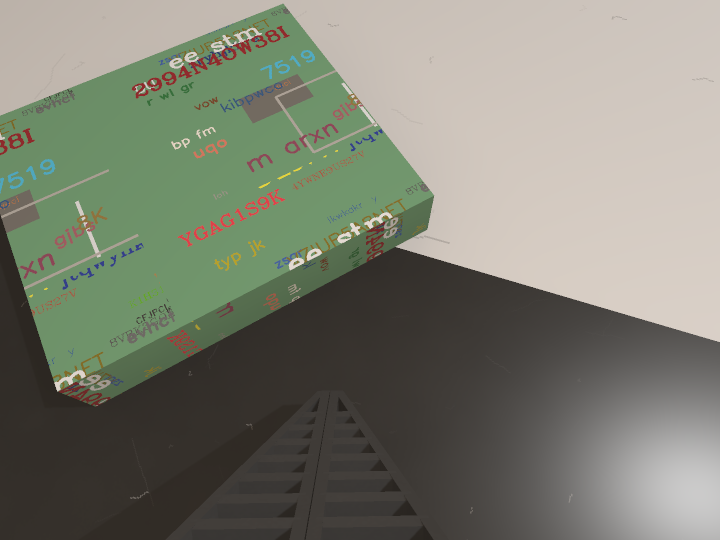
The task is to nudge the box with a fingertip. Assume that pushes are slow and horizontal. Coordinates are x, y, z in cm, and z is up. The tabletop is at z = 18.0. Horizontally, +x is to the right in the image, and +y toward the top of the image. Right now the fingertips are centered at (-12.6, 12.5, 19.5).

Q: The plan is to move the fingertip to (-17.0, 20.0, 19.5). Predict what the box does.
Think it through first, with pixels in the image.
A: The push goes from (331, 405) to (205, 178).
In the image, it goes mostly up.
The center of mass is at (201, 178). Projected to the push's height, it's at (198, 170).
The push's line passes through the center of mass.
Pushing up, through the center of mass, slides it with almost no turn.
Answer: It slides along with almost no turn.
